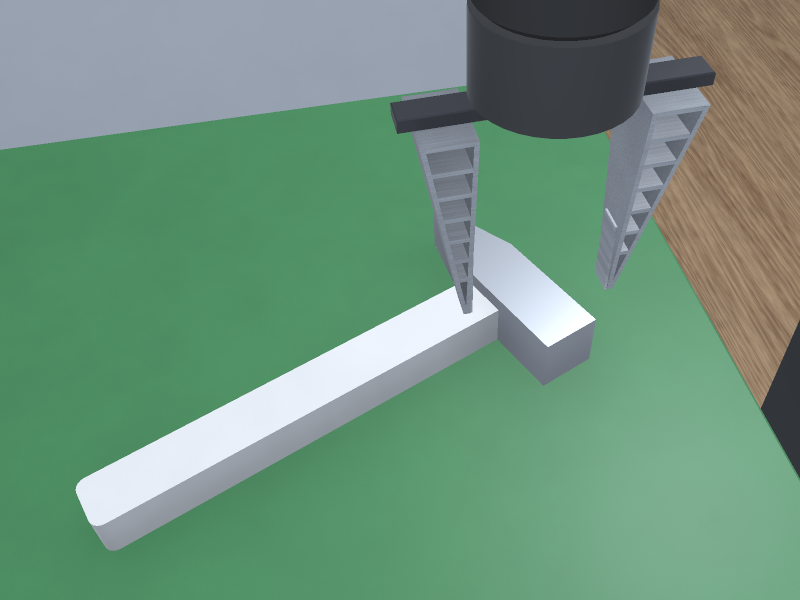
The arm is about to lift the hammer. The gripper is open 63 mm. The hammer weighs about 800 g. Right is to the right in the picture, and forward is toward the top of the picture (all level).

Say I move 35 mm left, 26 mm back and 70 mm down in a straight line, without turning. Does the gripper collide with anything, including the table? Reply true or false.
true
